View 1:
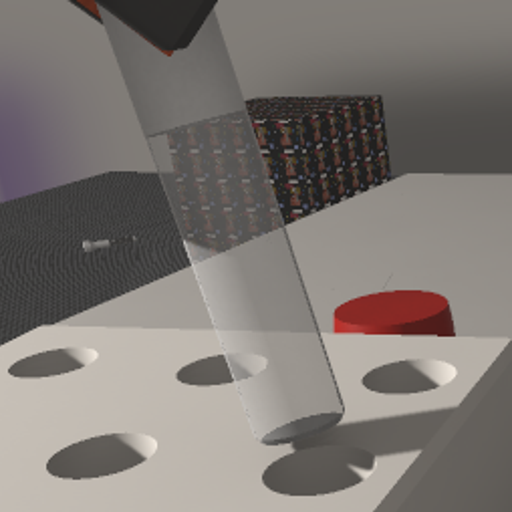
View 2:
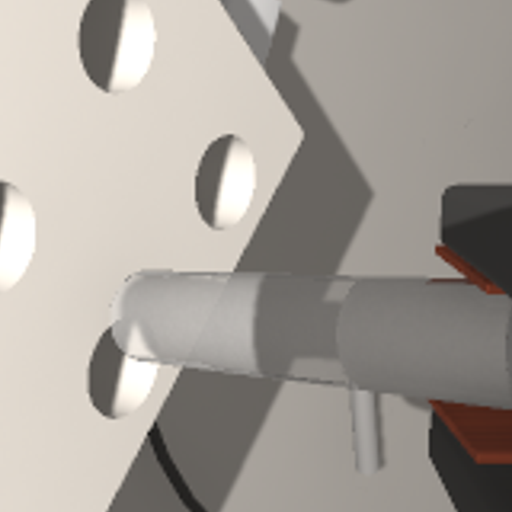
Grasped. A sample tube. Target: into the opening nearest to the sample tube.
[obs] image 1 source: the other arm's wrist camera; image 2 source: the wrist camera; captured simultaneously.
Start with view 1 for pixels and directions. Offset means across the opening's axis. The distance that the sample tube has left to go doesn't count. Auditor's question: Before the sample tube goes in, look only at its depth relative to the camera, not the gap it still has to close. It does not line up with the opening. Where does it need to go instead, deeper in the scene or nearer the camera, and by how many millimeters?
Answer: Nearer the camera, 8.4 mm

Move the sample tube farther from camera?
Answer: No

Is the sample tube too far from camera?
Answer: Yes

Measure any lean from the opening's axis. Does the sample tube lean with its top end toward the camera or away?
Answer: away

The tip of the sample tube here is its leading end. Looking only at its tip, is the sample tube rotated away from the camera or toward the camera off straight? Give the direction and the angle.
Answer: Toward the camera, 8.4°

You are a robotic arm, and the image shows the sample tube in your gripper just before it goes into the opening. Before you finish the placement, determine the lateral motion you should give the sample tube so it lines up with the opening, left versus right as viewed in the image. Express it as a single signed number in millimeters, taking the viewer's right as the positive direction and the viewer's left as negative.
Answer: +1.4 mm

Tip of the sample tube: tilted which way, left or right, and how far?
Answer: 9.0° to the right

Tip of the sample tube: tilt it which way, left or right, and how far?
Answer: 9.0° to the left
